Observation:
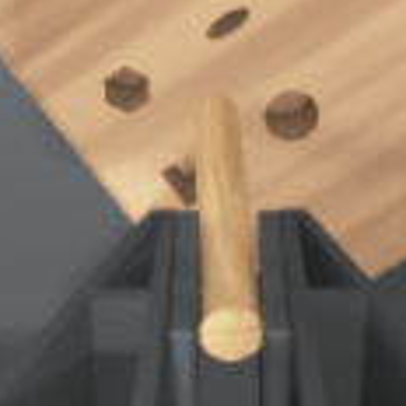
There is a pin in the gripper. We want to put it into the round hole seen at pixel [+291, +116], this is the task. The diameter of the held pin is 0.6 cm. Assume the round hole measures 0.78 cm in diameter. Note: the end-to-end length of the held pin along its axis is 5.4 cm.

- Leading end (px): (216, 114)
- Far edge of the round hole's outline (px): (296, 140)
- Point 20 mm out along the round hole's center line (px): (308, 176)
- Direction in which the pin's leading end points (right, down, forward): [-0.04, -0.48, 0.88]
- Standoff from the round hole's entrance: 3.5 mm
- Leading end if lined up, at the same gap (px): (294, 125)
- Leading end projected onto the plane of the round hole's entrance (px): (215, 105)

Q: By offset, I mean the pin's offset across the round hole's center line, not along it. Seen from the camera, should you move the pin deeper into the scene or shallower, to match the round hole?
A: Deeper

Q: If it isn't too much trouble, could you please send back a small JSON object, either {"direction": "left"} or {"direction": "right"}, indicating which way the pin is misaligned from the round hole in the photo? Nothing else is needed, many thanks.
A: {"direction": "left"}
